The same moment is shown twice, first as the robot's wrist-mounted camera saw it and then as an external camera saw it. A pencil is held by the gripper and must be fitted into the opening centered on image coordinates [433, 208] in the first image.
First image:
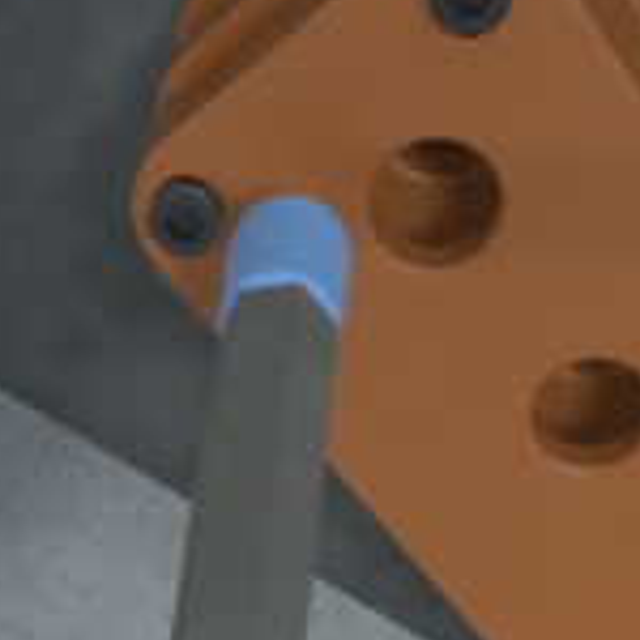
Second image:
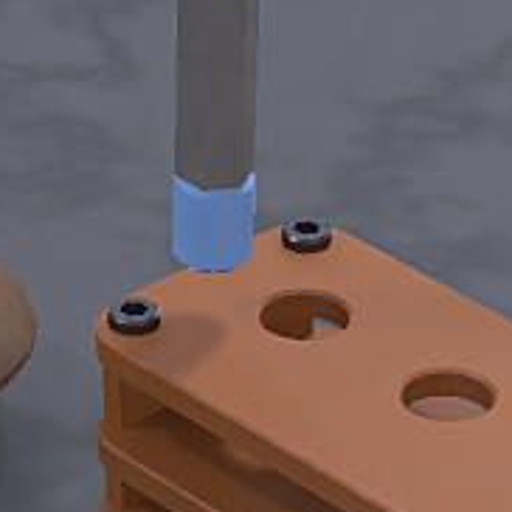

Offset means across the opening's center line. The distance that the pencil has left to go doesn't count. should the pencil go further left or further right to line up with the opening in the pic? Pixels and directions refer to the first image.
further right

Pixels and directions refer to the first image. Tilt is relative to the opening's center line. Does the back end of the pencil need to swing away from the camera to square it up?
No

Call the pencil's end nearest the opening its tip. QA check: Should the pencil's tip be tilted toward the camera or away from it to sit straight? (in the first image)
The tip should be tilted 2° away from the camera.

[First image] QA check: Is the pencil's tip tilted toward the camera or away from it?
The tip is tilted 2° toward the camera.
